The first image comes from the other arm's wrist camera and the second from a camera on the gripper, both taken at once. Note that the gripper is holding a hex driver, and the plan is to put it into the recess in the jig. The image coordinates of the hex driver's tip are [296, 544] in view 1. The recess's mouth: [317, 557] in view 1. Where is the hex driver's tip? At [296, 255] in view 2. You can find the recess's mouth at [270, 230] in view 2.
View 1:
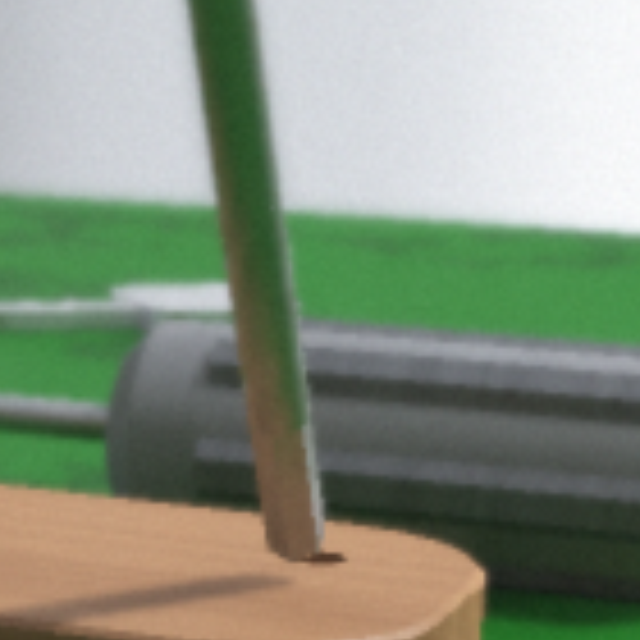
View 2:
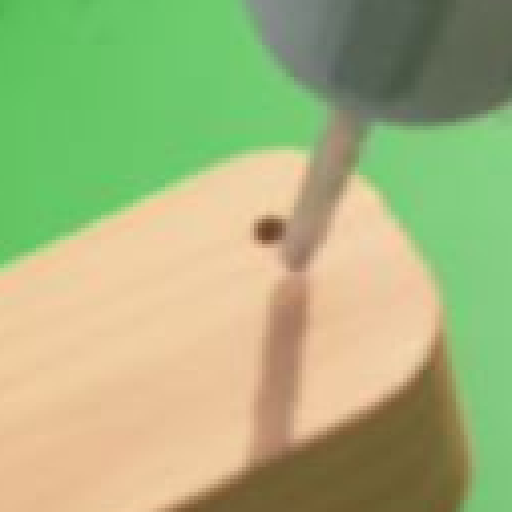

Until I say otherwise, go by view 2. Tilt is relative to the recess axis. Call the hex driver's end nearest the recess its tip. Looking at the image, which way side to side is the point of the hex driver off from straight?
Left

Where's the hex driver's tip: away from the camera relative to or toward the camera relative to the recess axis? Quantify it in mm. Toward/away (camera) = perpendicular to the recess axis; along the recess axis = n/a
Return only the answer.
Toward, 6 mm

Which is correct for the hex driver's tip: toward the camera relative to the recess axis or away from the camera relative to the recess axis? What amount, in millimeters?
Toward, 6 mm

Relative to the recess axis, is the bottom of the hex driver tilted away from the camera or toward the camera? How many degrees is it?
Away, 30°

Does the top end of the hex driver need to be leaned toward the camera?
No

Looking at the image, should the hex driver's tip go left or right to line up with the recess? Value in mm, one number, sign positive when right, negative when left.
-2

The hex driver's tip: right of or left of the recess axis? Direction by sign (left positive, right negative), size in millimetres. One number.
-2

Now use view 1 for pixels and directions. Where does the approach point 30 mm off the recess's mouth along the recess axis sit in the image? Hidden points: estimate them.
[344, 59]

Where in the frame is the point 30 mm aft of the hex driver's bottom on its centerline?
[238, 126]

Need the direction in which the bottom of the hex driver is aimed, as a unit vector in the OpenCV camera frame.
[0.17, 0.70, 0.69]

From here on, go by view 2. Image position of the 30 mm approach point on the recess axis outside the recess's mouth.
[206, 2]

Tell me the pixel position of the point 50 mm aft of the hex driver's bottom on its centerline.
[352, 110]

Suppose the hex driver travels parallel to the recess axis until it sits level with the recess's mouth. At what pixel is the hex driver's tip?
[300, 270]

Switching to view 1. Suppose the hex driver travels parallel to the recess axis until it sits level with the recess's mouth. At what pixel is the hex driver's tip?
[295, 578]
